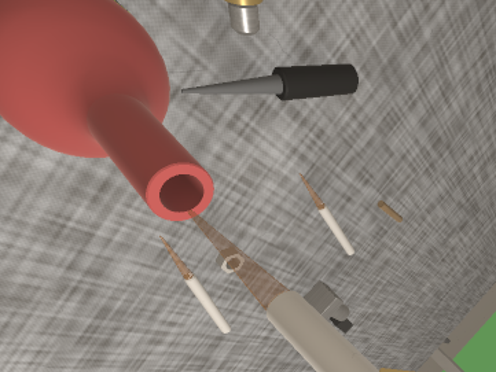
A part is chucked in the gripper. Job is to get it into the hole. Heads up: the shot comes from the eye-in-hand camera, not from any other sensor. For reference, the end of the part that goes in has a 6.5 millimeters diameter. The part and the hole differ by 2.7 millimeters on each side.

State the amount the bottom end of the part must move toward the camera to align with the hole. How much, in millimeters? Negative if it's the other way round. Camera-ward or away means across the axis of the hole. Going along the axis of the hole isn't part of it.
-6.1

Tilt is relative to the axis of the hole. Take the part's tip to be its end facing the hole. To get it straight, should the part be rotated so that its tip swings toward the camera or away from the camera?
Toward the camera

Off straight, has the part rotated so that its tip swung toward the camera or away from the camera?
Away from the camera
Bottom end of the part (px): (190, 212)
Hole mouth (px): (182, 193)
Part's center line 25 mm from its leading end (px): (242, 264)
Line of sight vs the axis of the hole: 38.2°
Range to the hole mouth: 13.5 cm
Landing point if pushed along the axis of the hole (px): (164, 181)
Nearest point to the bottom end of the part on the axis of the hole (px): (208, 223)
